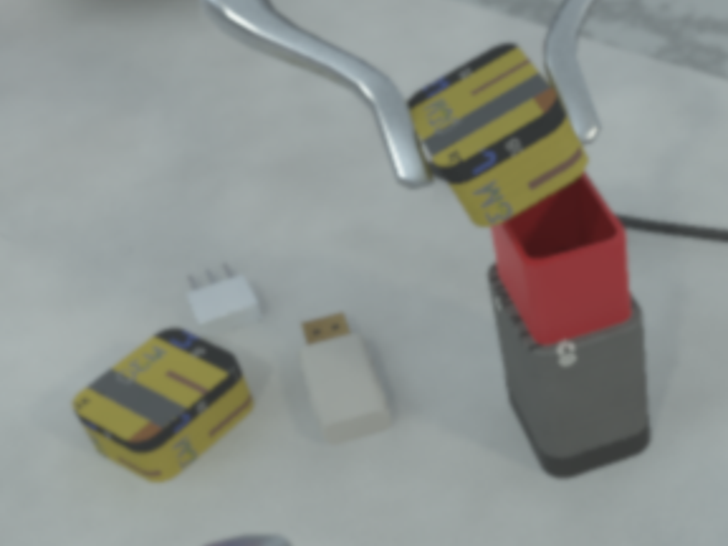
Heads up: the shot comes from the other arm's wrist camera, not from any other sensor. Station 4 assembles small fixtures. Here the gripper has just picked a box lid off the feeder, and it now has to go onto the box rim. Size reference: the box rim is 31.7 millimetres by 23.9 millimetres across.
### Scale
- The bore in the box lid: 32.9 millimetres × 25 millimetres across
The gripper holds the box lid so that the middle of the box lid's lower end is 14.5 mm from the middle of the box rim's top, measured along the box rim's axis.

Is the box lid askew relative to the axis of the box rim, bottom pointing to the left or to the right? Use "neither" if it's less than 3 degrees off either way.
right
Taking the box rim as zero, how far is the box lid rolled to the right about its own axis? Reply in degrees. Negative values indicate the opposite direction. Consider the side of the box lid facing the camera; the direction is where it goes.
0
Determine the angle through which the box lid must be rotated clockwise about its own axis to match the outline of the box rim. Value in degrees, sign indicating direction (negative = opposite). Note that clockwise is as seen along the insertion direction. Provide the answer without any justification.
0
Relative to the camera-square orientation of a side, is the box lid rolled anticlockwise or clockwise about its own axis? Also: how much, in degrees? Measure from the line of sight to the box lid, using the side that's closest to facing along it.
anticlockwise, 2 degrees
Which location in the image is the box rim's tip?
[554, 212]
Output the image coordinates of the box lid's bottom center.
[513, 164]
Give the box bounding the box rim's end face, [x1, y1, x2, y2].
[480, 161, 631, 269]
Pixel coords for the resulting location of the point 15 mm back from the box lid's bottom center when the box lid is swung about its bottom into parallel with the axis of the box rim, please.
[504, 101]
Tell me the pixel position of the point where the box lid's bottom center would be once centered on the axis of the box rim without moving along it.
[547, 157]
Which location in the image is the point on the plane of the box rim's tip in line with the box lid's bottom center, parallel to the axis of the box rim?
[521, 219]
